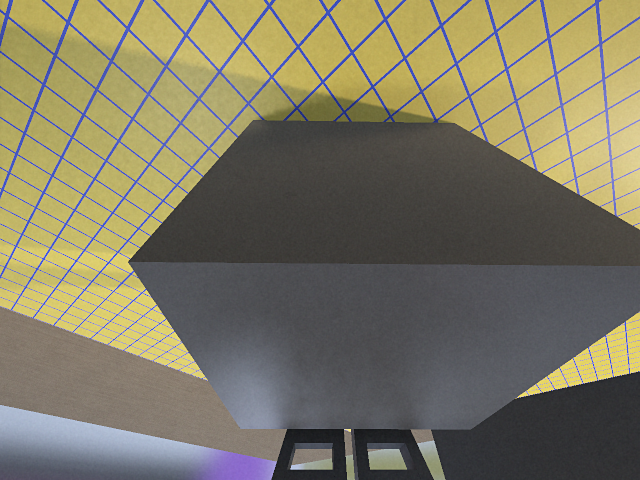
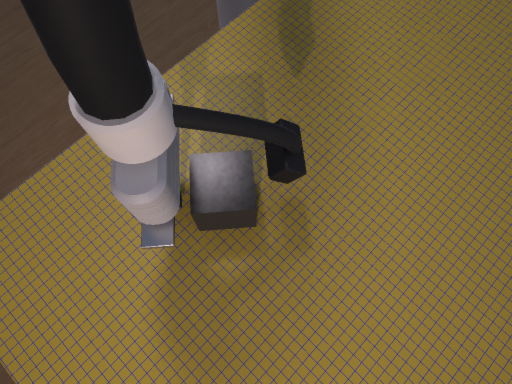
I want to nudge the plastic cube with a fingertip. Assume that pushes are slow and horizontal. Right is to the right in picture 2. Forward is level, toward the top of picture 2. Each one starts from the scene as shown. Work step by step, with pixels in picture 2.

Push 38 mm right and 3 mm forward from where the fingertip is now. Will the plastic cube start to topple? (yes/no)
Center of mass: (224, 192)
Path: (179, 202) to (217, 199)
The push is 9 mm up, and the edge of the base is 28 mm past the center of mass.
Tipping takes table friction over about 3.1, and most tables have less.
Answer: no

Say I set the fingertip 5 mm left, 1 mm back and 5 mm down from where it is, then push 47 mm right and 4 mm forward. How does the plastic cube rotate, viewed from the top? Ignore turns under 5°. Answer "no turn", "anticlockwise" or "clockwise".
Center of mass: (224, 192)
Path: (175, 204) to (222, 200)
The line of the push goes through the center of mass.
That leaves almost no lever to turn it.
Answer: no turn

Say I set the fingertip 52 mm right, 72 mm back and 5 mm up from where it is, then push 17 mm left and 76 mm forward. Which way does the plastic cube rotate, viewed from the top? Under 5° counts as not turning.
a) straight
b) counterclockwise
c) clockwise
Center of mass: (224, 192)
Path: (229, 275) to (214, 196)
Looking along the push, its line passes 11 mm left of the center of mass.
Pushing on the left turns it clockwise.
Answer: c
